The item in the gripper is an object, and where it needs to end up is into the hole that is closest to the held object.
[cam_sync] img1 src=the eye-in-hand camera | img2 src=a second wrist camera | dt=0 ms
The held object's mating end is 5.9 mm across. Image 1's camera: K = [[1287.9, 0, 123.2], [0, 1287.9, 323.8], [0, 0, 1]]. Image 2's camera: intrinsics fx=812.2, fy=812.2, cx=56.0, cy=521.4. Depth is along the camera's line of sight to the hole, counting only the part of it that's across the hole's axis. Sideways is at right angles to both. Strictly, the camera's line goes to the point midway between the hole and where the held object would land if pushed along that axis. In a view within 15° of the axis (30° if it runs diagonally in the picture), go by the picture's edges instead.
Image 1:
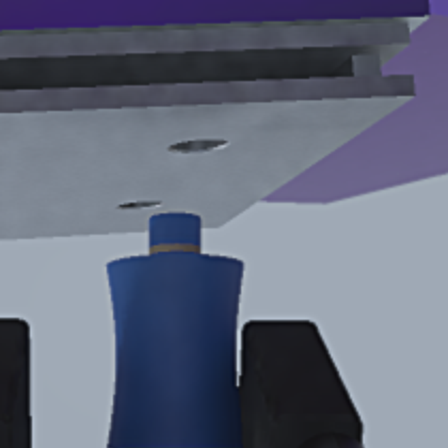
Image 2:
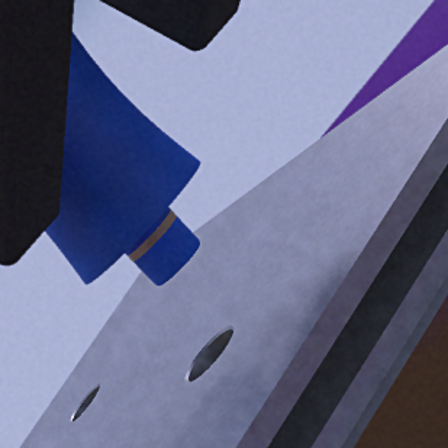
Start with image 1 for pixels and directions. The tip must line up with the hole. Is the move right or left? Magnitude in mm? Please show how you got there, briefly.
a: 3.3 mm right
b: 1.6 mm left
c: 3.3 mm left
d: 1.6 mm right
Tip at (174, 217), hole at (198, 146)
Gap along the axis ≈ 8.4 mm
Pushed straight in, it lands at (168, 143)
Its miss has a component of 29.4 px left
Scale that way ≈ 8.89 px/mm
Offset = 29.4 / 8.89 = 3.3 mm
Final answer: a
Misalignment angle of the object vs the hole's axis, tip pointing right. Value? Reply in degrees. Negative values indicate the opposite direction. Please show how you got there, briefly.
Tip at (174, 217)
20 mm back along its center line: (176, 397)
If it were straight, that would be at (189, 397)
The difference has a component of 13.1 px left
At about 9.13 px/mm, that's 13.1 / 9.13 = 1.4 mm
Its tail end leans asin(1.4 / 20) = 4° that way, so its tip points right
Final answer: +4
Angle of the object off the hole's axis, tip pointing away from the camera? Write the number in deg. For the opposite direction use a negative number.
+3
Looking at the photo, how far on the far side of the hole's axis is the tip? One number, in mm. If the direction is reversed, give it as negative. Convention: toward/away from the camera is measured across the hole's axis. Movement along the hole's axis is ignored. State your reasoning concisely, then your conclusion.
Image 1: tip at (174, 217), hole at (198, 146)
Image 2: tip at (178, 264), hole at (208, 354)
Let g be the gap along the axis, d the offset away from image 1's camera, and s the offset to the right in image 1
s ≈ -3.3 mm
In image 1 it looks 7.6 mm out along the axis: 0.98 g + 0.2 d = 7.6
In image 2 it looks -4.7 mm across the axis (down is positive): 0.6 d + 0.8 s = -4.7
Solving: g = 8.5 mm, d = -3.4 mm
Final answer: -3.4
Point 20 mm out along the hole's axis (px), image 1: (213, 320)
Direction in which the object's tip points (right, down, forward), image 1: [0.00, -0.99, 0.12]
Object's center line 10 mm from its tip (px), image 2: (106, 188)
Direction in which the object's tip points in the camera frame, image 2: [0.73, 0.64, 0.26]
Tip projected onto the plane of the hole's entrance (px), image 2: (241, 318)
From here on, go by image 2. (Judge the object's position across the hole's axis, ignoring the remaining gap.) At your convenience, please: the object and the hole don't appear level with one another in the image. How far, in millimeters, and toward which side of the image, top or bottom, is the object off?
Toward the top, 4.7 mm
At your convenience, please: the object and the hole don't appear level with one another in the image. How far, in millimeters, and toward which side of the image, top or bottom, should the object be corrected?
Toward the bottom, 4.7 mm
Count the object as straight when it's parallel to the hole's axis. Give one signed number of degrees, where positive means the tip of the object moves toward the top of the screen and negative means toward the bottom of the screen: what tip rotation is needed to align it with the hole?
5
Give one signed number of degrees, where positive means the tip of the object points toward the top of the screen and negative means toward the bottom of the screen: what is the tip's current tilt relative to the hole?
-5
